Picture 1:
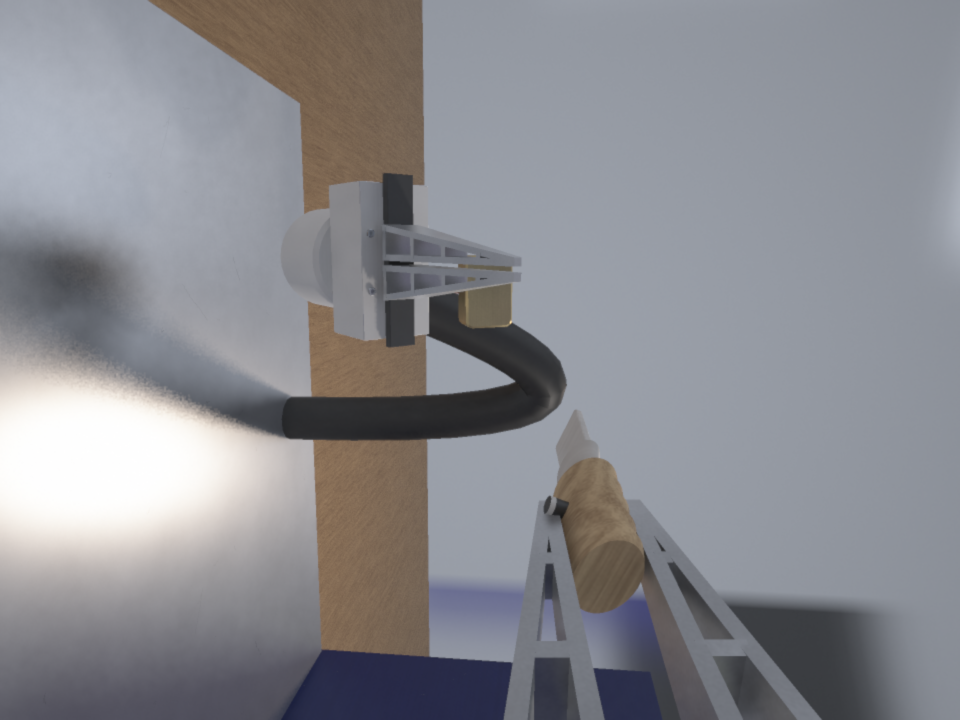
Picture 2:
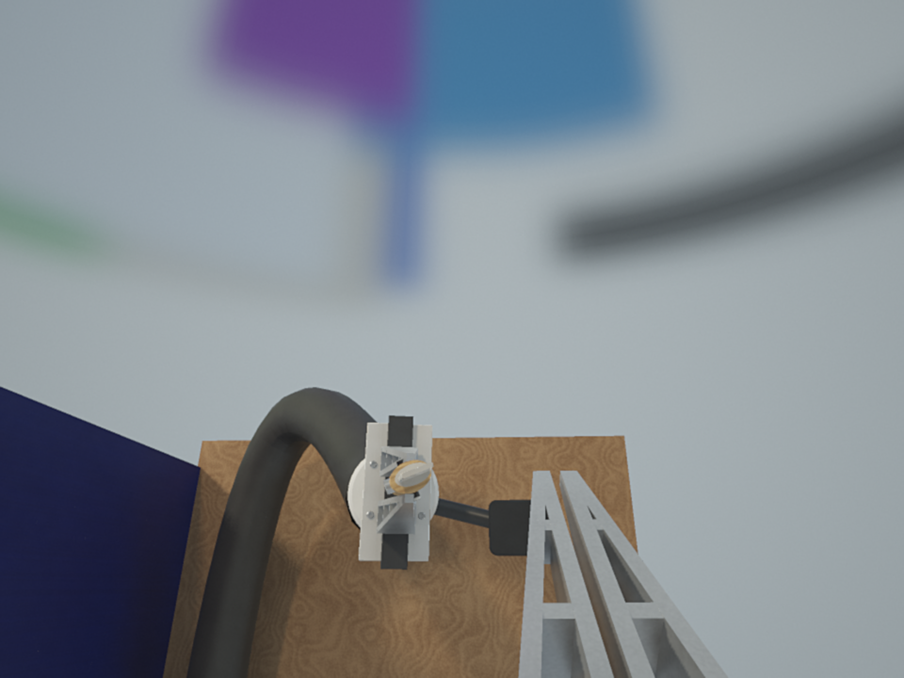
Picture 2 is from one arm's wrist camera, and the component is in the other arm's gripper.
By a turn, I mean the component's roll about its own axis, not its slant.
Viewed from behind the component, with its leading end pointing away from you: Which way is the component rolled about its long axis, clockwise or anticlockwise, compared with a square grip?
Clockwise

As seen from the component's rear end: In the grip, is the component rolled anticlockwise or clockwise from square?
Clockwise

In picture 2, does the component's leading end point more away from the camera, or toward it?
Toward

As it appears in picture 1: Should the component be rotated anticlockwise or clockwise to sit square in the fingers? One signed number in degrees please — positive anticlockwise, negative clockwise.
23
